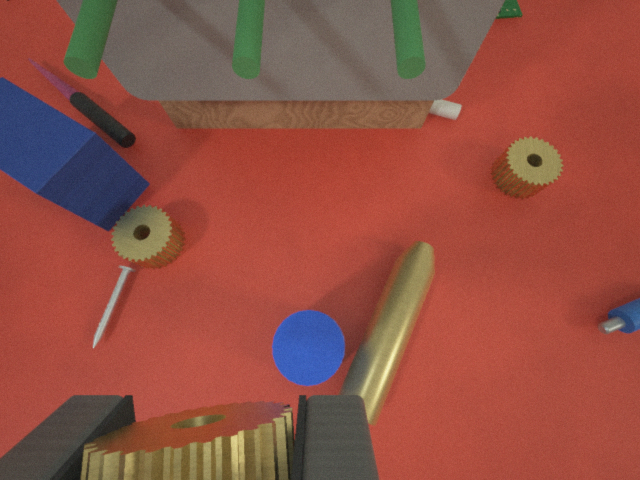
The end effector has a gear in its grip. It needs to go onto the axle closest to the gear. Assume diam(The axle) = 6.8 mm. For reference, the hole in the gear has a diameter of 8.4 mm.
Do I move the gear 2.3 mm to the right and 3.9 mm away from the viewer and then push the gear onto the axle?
Not yet. Swing the gear's tail end 6° to the left, pivoting on its leading end. Then make that move, and guide it straight on.

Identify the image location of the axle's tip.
(246, 68)

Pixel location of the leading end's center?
(199, 421)

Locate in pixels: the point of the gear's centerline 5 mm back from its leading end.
(198, 456)

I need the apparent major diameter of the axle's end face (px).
29 px

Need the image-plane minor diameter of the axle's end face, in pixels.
21 px

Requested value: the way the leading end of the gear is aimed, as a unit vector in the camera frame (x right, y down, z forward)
[-0.11, -0.95, 0.30]

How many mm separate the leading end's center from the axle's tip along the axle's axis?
77.2 mm

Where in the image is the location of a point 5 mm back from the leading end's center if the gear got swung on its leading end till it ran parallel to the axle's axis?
(195, 457)

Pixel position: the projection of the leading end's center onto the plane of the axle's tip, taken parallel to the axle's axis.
(237, 52)
